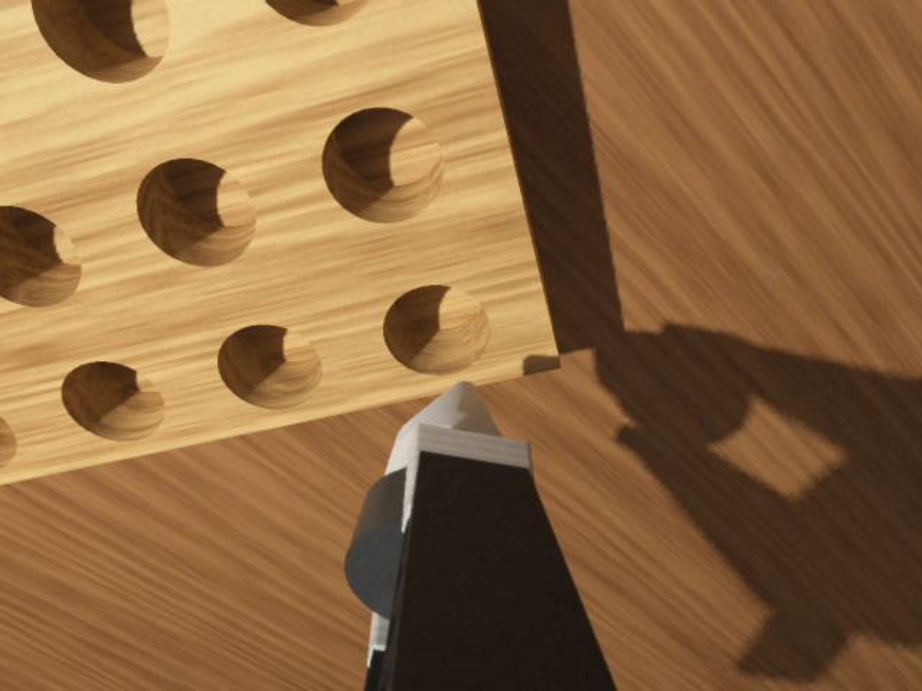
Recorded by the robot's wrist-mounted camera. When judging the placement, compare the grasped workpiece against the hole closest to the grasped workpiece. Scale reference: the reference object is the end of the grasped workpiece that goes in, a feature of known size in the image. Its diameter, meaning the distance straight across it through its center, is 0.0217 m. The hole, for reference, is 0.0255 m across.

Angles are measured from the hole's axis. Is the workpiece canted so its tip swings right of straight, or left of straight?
Right

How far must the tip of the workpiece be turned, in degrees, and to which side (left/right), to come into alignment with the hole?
8.0 degrees, left

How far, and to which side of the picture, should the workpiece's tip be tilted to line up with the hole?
8.0° to the left

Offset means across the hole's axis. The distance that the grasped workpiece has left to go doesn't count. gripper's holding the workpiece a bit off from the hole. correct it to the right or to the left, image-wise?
to the left

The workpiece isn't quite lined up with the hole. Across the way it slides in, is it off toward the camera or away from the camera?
toward

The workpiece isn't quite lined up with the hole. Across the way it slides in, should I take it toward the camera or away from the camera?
away
